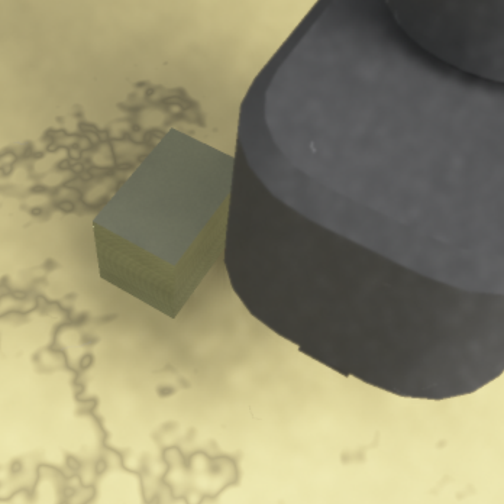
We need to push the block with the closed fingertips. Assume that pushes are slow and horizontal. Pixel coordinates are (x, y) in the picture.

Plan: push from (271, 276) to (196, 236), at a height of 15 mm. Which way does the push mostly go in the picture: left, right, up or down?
left

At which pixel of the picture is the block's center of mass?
(172, 222)

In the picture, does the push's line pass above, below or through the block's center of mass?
Through it

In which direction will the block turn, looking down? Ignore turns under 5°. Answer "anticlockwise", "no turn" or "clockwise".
no turn
